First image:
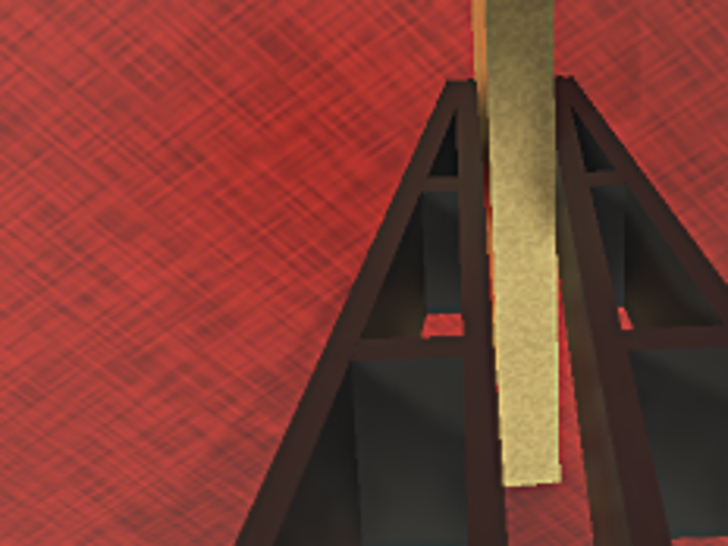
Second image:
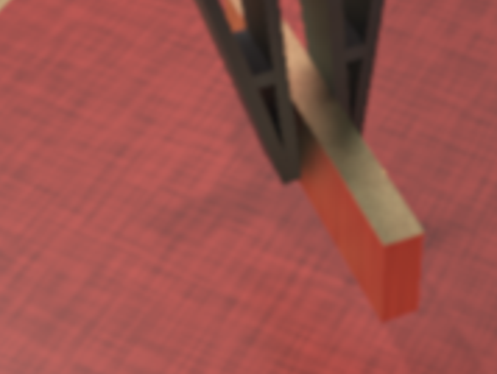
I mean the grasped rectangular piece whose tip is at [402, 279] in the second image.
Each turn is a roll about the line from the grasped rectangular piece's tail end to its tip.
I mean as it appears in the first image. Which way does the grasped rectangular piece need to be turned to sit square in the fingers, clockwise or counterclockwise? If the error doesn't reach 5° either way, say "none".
none
